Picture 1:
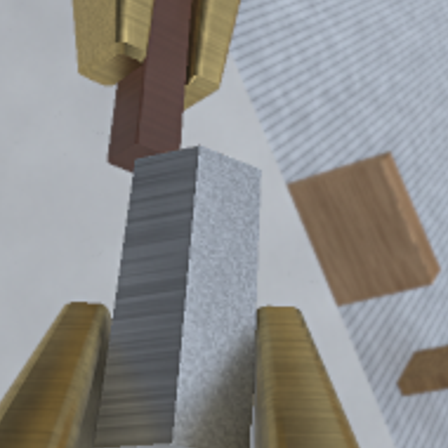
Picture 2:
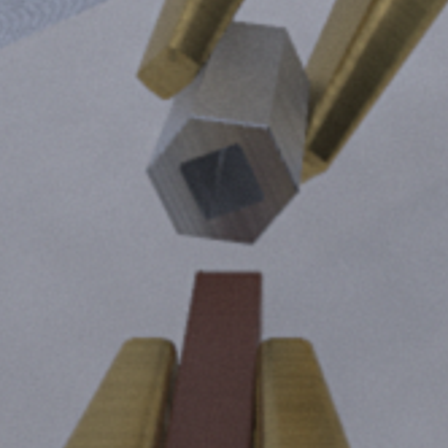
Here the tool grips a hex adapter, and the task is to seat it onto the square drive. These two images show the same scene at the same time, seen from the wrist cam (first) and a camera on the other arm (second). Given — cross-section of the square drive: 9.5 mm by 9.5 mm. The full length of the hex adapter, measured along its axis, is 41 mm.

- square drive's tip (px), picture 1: (143, 161)
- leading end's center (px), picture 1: (197, 181)
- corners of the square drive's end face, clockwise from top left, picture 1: (105, 162), (136, 142), (181, 161), (149, 179)
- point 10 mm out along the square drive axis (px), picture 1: (137, 216)
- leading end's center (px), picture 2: (222, 182)
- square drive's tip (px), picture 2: (229, 300)
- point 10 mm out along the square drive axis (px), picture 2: (233, 262)
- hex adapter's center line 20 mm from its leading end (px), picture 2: (236, 123)
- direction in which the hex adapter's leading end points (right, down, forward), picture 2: [-0.07, 0.28, -0.96]
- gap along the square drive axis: 8.2 mm
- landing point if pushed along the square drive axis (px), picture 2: (217, 210)
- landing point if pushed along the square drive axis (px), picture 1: (199, 135)
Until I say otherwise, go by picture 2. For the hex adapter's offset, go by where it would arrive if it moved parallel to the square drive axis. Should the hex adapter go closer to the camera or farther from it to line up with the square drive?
Farther
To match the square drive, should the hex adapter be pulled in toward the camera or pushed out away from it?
Pushed out
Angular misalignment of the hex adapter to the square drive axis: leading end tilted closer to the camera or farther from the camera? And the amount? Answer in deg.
1 deg farther
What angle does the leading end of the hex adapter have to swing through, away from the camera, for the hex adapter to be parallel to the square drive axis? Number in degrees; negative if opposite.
-1
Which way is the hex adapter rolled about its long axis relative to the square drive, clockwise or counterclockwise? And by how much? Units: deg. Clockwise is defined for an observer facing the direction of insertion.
23 deg clockwise
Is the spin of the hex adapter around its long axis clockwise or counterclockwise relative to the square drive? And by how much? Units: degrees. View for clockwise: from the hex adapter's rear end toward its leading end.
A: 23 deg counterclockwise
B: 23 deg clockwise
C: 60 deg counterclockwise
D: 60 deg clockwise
B
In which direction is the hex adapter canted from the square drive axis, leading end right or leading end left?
left
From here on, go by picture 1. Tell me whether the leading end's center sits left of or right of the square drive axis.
right
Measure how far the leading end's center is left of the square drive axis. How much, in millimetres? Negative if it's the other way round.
-9.2
